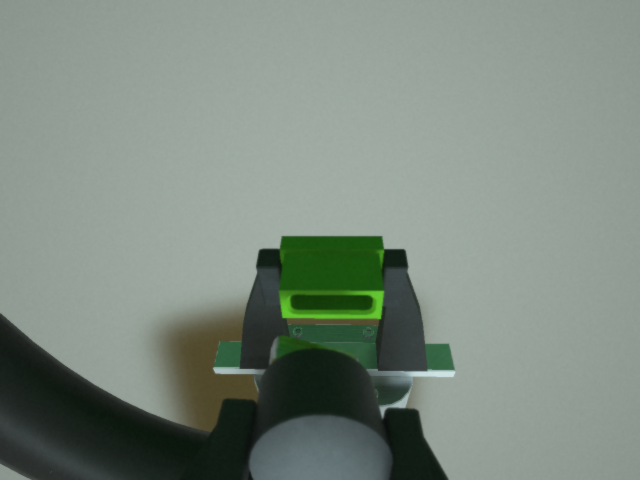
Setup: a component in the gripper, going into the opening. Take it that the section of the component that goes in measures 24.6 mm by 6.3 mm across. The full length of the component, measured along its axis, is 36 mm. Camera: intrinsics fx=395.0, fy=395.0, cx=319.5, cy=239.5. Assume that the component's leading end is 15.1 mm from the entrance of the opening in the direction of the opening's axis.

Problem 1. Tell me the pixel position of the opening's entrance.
x=331, y=304
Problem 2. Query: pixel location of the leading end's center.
x=314, y=352
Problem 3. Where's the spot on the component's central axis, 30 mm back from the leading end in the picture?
x=320, y=440
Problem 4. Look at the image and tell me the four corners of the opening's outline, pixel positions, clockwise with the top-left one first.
x=289, y=296, x=373, y=297, x=372, y=312, x=290, y=312
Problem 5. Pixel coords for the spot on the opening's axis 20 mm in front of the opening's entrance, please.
x=330, y=362
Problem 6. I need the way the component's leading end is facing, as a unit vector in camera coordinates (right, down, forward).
[-0.05, -0.35, 0.93]
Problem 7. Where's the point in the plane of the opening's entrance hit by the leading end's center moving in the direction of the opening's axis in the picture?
x=316, y=311
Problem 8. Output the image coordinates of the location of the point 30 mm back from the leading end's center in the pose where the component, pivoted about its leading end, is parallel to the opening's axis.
x=309, y=467
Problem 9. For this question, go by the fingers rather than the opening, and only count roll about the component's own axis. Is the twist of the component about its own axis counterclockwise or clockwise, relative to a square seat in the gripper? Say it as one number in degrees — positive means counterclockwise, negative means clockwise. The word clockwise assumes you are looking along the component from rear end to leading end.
-15
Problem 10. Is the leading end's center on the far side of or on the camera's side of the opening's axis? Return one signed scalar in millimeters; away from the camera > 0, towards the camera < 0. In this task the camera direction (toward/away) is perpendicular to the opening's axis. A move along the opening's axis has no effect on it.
3.3
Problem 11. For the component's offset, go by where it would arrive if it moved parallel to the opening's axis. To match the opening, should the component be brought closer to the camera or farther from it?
Closer
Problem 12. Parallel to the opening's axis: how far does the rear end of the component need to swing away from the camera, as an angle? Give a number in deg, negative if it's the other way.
19
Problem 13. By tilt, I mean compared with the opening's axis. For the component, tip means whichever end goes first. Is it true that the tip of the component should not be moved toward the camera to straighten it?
No
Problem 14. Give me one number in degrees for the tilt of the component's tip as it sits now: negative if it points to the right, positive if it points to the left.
+4°
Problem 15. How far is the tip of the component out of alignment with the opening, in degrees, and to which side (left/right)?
4 degrees, left
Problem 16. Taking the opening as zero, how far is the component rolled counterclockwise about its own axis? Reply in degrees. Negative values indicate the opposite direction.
-21
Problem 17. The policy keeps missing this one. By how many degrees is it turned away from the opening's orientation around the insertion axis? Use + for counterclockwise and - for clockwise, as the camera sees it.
-21°
